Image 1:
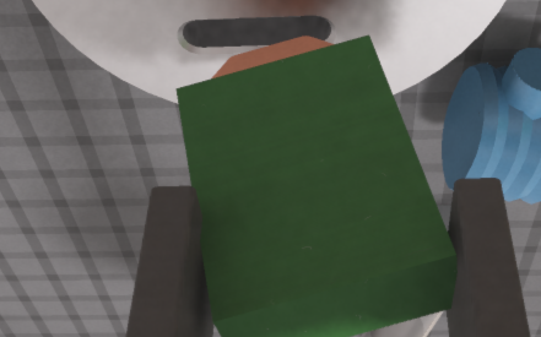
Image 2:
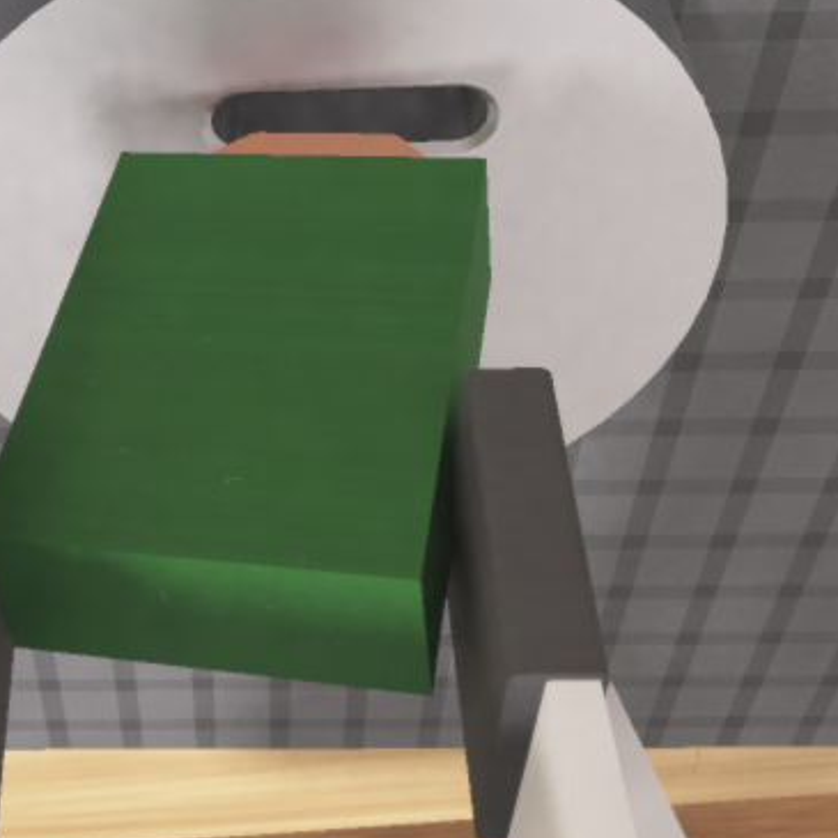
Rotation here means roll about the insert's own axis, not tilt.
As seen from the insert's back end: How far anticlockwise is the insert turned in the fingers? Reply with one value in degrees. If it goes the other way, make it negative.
7

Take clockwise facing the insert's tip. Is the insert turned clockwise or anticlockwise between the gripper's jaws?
clockwise

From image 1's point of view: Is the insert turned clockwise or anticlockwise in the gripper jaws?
anticlockwise
